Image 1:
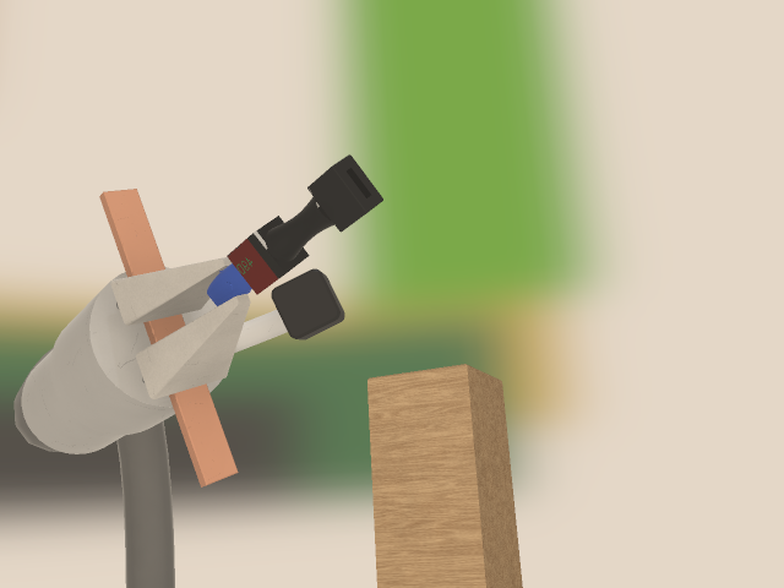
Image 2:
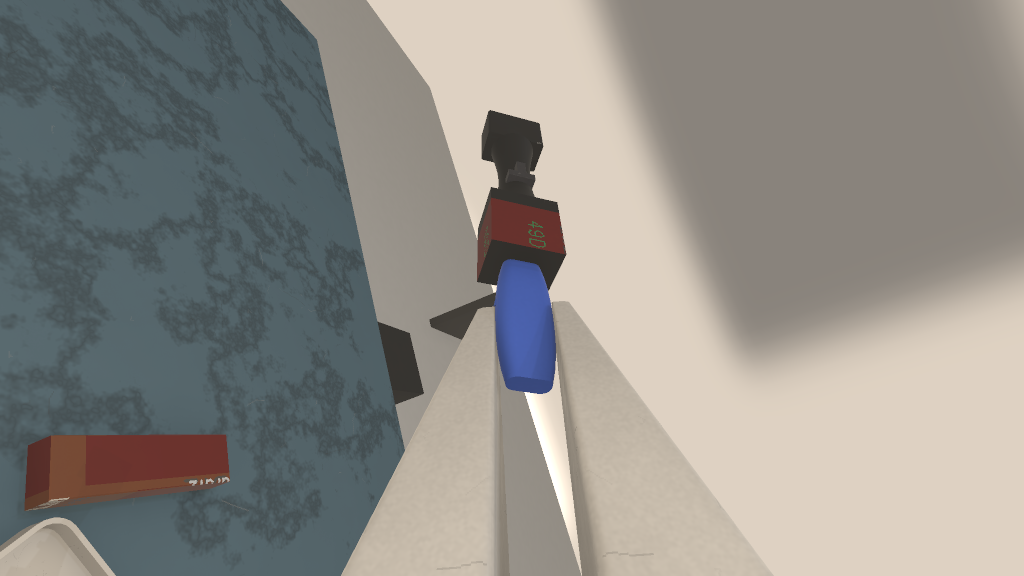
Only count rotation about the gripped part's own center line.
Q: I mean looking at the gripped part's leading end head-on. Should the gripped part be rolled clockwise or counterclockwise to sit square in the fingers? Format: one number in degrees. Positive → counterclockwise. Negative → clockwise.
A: -21
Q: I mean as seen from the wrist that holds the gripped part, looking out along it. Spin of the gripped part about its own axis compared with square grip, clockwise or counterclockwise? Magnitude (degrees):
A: clockwise, 21°
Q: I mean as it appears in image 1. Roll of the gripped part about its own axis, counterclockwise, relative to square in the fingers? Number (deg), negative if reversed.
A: 21
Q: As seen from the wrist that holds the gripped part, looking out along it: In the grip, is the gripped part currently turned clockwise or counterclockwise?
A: clockwise
